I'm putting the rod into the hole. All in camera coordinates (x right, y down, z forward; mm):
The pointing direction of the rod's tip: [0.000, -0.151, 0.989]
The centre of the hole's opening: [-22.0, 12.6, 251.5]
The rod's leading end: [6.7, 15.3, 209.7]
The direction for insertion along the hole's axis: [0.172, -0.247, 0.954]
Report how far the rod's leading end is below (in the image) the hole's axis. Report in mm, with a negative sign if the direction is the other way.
-7.8
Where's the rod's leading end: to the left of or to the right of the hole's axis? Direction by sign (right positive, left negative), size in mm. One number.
+35.4
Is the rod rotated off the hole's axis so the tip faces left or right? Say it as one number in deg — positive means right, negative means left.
-10
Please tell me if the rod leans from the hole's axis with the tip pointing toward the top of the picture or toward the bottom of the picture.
down
